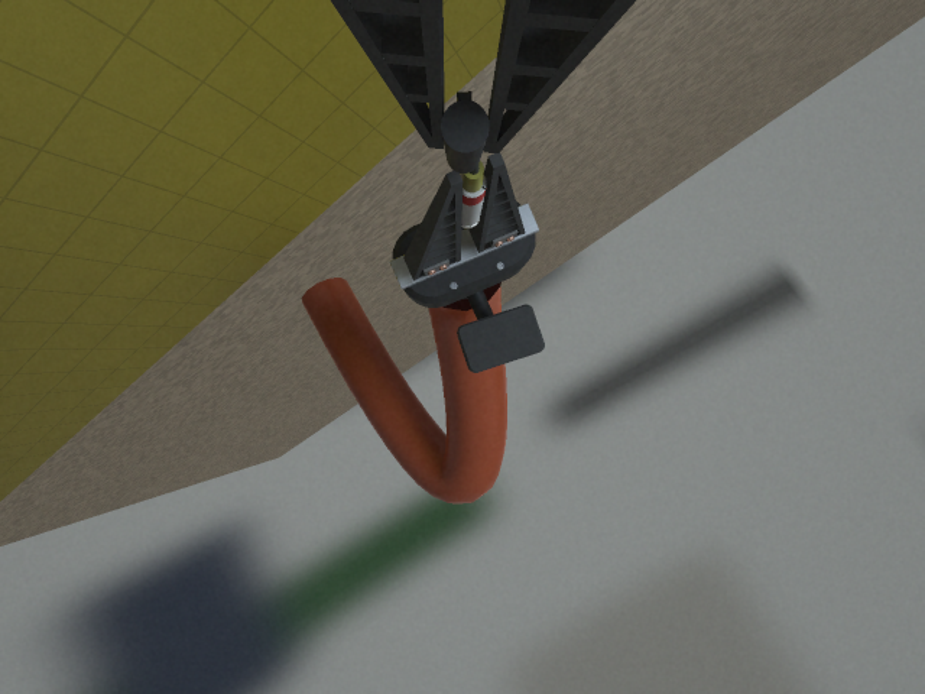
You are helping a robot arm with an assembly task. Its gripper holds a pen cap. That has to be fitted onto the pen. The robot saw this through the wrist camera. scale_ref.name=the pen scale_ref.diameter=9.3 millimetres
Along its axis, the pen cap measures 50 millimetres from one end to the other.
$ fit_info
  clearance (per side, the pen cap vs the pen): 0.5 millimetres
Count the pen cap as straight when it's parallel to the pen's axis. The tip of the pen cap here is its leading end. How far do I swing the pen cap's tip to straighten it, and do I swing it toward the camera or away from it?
16°, toward the camera
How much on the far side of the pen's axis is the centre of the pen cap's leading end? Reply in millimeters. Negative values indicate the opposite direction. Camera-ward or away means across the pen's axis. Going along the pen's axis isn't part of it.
-0.6
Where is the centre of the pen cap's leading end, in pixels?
[463, 155]
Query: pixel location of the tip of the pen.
[474, 158]
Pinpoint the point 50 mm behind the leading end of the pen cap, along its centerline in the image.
[465, 126]
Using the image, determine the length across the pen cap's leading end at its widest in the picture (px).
37 px
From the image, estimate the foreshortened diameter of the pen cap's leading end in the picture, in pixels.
34 px
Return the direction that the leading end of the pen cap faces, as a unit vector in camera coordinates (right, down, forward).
[-0.01, -0.26, 0.97]
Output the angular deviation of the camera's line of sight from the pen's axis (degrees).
23°
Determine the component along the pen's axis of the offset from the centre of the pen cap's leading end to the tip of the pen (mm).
3.0 mm
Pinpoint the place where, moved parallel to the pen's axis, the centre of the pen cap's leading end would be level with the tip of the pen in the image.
[463, 159]
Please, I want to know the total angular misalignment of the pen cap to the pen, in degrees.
16°
